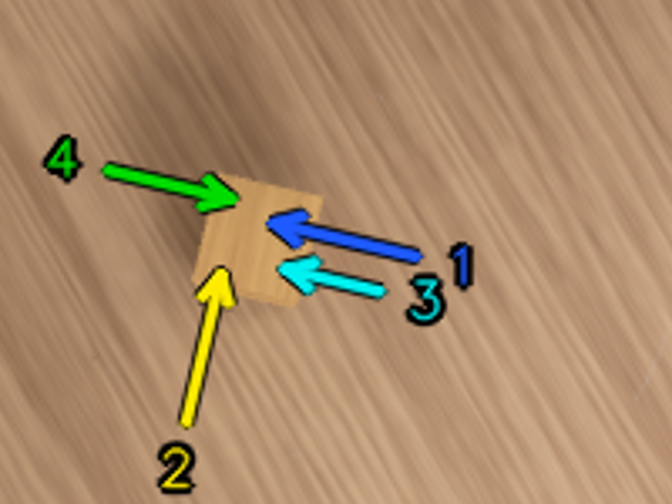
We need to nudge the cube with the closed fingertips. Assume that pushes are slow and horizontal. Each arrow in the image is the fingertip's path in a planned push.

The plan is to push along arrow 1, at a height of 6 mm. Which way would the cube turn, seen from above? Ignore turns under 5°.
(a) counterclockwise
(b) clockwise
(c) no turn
a
